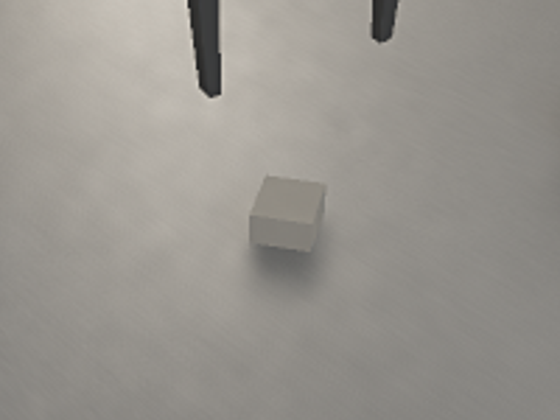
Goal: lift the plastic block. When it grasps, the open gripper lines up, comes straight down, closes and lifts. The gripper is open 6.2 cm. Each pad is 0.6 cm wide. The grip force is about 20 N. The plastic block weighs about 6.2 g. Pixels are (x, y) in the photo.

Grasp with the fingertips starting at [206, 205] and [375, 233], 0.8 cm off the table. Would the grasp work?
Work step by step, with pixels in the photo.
Way in: clear.
The fingers overlap it by 0.4 cm from their tips.
Width at the pads: 2.2 cm
Once gripped, the pads press on it head-on.
Weight: about 6.2 g
Center of mass: [288, 213], 0.6 cm horizontally from the middle of where it's gripped
The pads can hold that.
Answer: Yes
